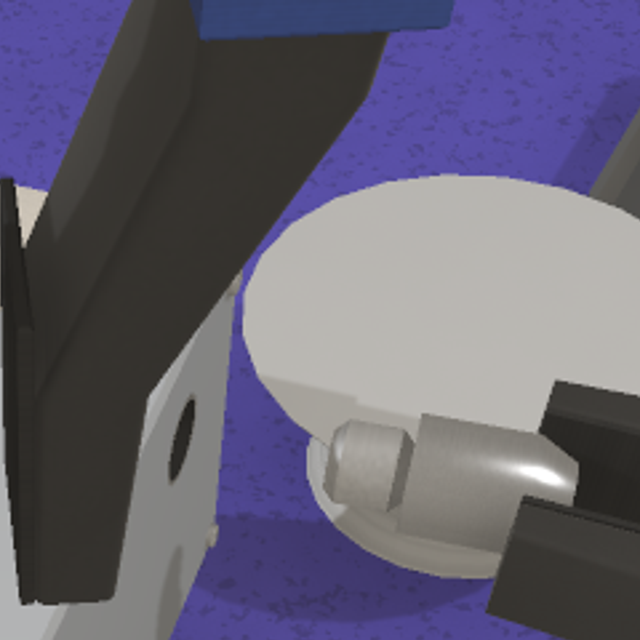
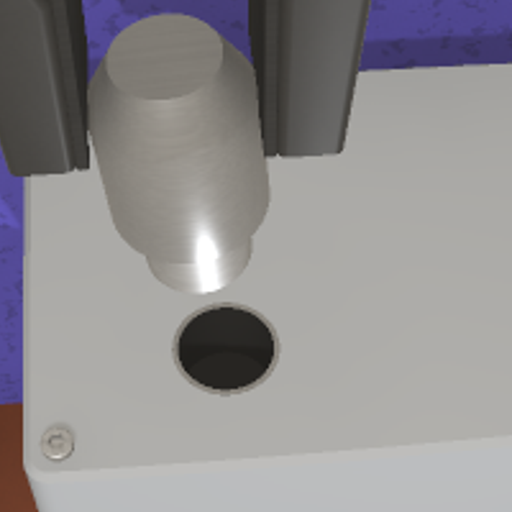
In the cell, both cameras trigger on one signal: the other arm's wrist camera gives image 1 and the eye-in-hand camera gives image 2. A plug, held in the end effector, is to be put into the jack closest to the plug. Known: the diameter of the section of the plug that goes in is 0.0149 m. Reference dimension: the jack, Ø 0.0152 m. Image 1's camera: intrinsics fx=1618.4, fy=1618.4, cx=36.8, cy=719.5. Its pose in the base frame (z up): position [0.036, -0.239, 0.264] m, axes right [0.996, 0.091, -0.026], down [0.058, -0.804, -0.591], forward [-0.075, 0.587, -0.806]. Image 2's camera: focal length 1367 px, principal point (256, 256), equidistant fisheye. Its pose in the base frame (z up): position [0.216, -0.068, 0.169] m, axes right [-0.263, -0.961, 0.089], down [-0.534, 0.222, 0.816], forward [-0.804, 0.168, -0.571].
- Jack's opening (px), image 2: (225, 347)
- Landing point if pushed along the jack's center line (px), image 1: (187, 425)
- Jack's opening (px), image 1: (182, 439)
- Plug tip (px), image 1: (329, 458)
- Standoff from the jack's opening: 26.2 mm
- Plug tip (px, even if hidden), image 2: (200, 257)
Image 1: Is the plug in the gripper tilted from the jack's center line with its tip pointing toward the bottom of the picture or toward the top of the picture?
Down
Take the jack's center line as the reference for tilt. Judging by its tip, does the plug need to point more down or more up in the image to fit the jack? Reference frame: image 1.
up
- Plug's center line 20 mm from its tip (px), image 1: (442, 480)
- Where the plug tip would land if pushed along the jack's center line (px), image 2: (205, 353)
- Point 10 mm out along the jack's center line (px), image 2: (224, 313)
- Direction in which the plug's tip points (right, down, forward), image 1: [-0.96, -0.22, 0.19]
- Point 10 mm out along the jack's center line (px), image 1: (235, 452)
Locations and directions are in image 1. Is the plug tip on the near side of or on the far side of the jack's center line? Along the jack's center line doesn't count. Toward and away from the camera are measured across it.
Far side
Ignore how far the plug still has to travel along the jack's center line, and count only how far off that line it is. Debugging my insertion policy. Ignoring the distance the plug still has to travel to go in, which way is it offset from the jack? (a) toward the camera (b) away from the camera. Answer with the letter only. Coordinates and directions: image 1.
b
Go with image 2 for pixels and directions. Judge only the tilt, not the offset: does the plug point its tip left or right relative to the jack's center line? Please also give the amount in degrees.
4° right
